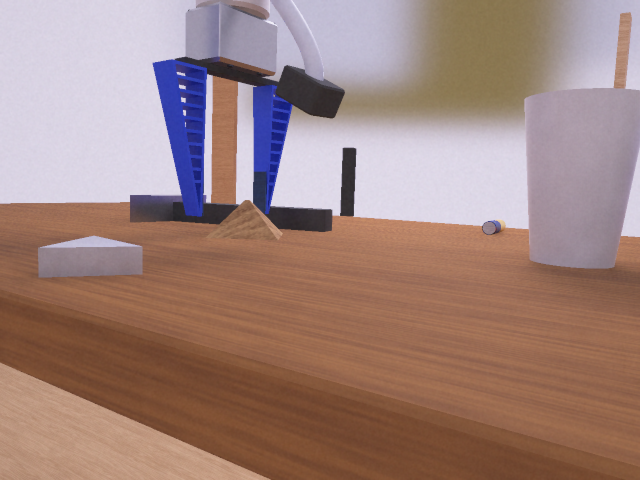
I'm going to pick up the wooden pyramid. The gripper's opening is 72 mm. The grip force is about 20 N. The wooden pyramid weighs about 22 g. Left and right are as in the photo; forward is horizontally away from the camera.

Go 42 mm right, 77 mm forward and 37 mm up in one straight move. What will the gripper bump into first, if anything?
Nothing
